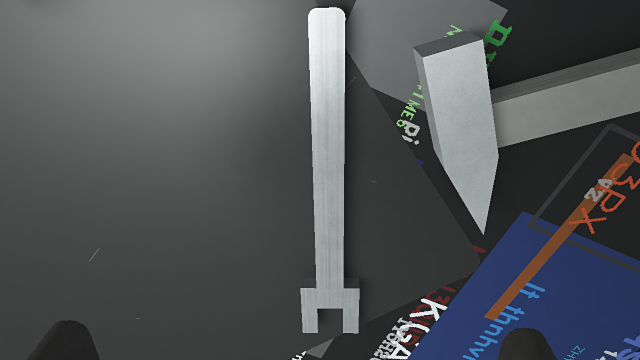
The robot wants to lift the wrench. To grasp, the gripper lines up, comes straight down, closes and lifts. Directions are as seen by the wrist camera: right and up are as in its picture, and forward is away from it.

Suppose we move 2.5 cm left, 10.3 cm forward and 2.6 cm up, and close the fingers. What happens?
It's held firmly, and lifts cleanly.

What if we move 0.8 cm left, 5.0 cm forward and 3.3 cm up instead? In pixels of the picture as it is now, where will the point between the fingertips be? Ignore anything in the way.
(282, 208)

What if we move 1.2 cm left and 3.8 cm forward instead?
(266, 304)

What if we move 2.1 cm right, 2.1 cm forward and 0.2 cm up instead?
(365, 313)

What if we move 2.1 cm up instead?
(294, 266)

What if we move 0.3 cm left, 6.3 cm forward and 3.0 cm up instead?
(297, 214)

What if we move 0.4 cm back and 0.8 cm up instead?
(293, 321)

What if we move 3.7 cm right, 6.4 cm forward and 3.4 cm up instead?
(391, 205)

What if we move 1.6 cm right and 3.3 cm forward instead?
(347, 308)
